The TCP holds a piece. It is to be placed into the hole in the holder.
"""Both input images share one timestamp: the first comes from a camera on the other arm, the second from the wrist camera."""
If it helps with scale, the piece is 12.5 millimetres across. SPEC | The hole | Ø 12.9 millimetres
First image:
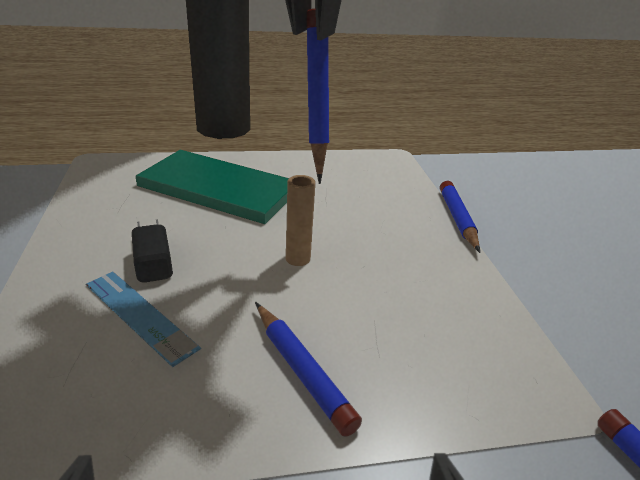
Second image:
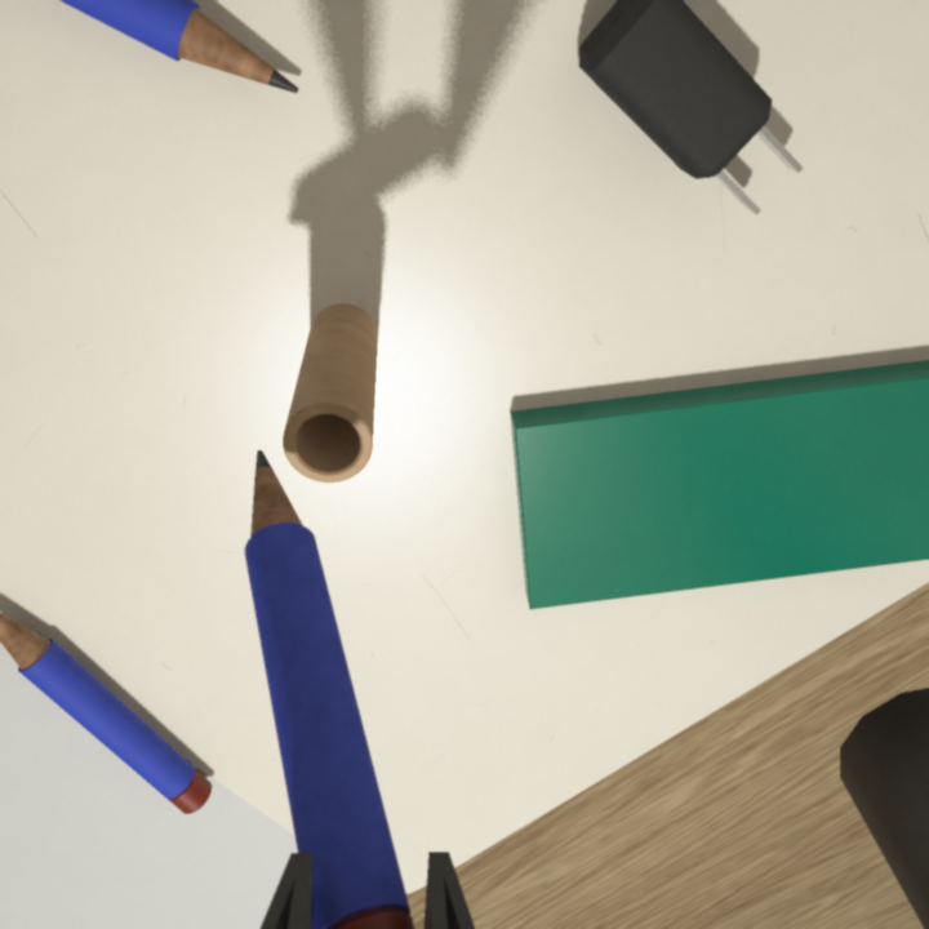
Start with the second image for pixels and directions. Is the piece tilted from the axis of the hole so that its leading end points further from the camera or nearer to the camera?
Nearer
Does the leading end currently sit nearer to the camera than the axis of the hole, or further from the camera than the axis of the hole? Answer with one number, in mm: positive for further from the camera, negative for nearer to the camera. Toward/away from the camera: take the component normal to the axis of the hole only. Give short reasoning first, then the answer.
The second image: leading end at [259, 452], hole at [327, 444]
The first image: leading end at [319, 183], hole at [301, 181]
Let g be the gap along the axis, d the offset away from the second image's camera, and s the offset to the right in the second image
s ≈ -12.5 mm
In the second image it looks 3.4 mm out along the axis: 0.46 g + 0.89 d + 0.07 s = 3.4
In the first image it looks -1.1 mm out along the axis: 0.88 g + 0.33 d + 0.34 s = -1.1
Solving: g = 2.2 mm, d = 3.7 mm
So: +3.7
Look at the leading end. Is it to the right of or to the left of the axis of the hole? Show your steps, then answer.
Leading end at [259, 452], hole at [327, 444]
Gap along the axis ≈ 2.1 mm
Pushed straight in, it lands at [261, 447]
Its miss has a component of 64.5 px to the left
Scale that way ≈ 5.15 px/mm
Offset = 64.5 / 5.15 = 12.5 mm
So: Left
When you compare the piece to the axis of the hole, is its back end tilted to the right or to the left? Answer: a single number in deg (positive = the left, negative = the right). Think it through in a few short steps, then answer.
Leading end at [259, 452]
50 mm back along its center line: [305, 663]
If it were straight, that would be at [213, 610]
The difference has a component of 102.2 px to the right
At about 6.73 px/mm, that's 102.2 / 6.73 = 15.2 mm
Its back end leans asin(15.2 / 50) = 18° that way, so its leading end points to the left
So: -18
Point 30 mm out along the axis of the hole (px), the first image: [303, 136]
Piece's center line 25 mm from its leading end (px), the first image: [319, 143]
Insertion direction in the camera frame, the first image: [-0.06, 0.82, 0.57]
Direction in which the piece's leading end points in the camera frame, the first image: [0.01, 0.97, 0.24]
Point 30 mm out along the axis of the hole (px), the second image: [315, 525]
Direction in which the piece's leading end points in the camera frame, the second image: [-0.30, -0.67, 0.68]
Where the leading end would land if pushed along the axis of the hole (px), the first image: [319, 186]
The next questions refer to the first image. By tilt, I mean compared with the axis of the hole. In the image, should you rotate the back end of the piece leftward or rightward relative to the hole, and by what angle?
Rightward, 4°
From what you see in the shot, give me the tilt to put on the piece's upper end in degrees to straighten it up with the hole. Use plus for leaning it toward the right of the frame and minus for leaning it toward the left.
4°
